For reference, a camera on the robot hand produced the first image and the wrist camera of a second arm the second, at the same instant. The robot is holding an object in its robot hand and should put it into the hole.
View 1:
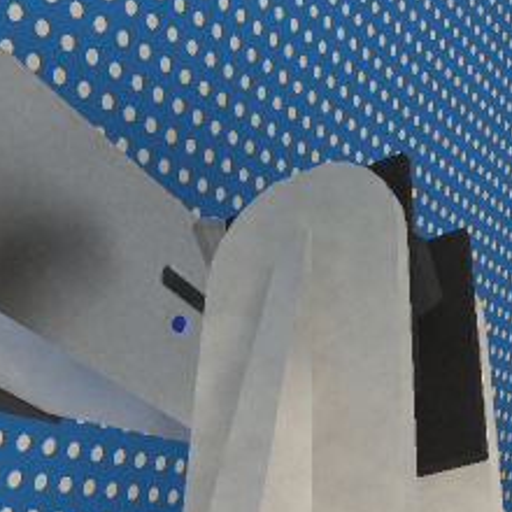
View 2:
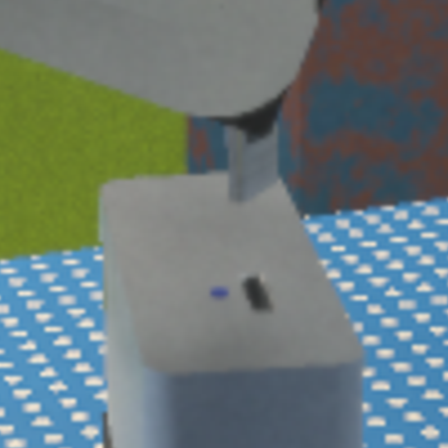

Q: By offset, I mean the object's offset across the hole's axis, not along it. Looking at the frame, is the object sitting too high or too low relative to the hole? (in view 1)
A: Too high
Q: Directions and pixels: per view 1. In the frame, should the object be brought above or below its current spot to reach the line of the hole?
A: Below
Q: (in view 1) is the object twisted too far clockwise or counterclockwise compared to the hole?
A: clockwise
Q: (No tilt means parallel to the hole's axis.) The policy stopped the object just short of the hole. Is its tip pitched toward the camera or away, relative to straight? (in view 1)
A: Its tip is pitched away from the camera.
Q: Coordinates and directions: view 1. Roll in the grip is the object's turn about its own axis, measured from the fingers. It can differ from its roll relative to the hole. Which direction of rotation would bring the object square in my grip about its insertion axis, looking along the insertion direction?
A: Counterclockwise
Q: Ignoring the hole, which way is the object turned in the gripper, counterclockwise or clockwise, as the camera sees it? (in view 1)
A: It's turned clockwise in the gripper.
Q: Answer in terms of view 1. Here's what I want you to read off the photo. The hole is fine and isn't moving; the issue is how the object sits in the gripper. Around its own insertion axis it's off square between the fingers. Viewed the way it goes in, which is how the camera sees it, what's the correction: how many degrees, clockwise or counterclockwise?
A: 27 degrees counterclockwise
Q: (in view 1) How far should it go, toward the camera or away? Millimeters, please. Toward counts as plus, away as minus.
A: -8 mm
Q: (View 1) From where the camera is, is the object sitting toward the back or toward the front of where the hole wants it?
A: front
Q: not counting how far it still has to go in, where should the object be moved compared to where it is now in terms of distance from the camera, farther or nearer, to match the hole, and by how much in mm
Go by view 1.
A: farther, 8 mm
